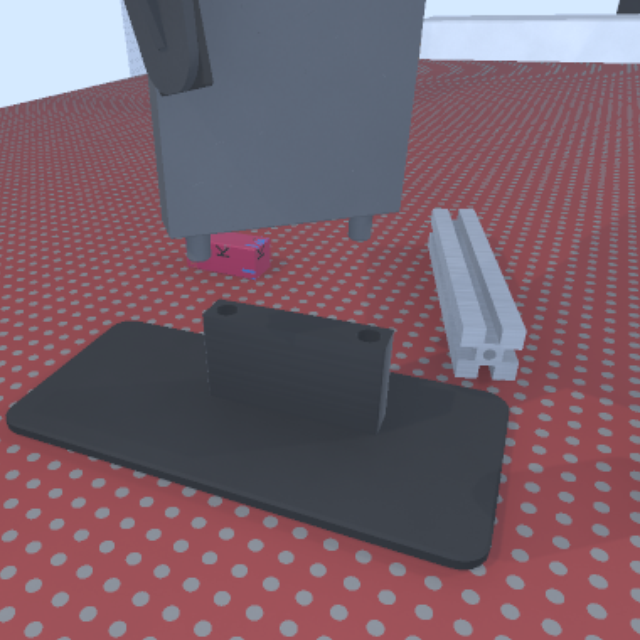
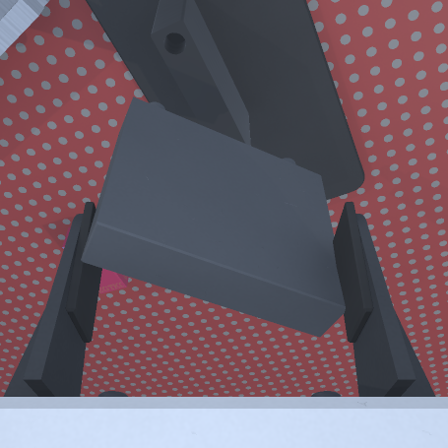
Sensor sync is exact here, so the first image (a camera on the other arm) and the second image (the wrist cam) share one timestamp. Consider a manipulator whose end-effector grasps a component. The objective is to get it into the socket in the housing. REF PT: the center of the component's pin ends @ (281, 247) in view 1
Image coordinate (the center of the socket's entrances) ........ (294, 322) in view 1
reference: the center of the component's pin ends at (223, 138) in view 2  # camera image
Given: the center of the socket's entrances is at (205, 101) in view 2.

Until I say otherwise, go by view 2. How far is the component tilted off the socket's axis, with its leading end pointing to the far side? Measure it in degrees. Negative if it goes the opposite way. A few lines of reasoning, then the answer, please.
If it were straight, the component would be seen about 33° from end-on
It's seen about 32° from end-on
Its back end leans 33 - 32 = 1° to the near side, so its leading end points to the far side
Answer: 1
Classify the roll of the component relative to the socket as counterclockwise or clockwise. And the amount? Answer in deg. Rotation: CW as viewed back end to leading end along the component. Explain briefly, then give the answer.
Across its leading end, its midline runs from (146, 106) to (294, 168)
Matched to the socket, that would run from (185, 67) to (254, 197)
So it's rolled about 40° counterclockwise
Answer: Counterclockwise, 40 degrees
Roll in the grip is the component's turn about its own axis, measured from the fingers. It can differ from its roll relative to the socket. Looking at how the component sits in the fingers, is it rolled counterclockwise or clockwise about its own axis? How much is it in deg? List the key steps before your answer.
Across its leading end, its midline runs from (146, 106) to (294, 168)
Square in the fingers, that would run from (141, 138) to (305, 139)
So it's rolled about 25° clockwise
Answer: Clockwise, 25 degrees
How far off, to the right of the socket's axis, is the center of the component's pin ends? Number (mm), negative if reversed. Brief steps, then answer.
Leading end at (223, 138), socket at (205, 101)
Gap along the axis ≈ 25.7 mm
Pushed straight in, it lands at (223, 97)
Its miss has a component of 17.9 px right
Scale that way ≈ 2.88 px/mm
Offset = 17.9 / 2.88 = 6.2 mm
Answer: 6.2
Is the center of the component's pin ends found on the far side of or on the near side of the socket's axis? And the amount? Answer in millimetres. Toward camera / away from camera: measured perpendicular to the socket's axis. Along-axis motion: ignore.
Near side, 1.5 mm
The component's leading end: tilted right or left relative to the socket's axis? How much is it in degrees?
Right, 1 degree
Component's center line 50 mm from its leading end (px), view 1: (284, 35)
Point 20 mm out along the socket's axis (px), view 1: (295, 259)
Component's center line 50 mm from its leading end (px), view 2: (220, 250)
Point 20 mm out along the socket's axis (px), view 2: (203, 132)
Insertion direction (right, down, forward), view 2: [0.01, -0.69, 0.72]
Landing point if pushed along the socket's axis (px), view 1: (282, 331)
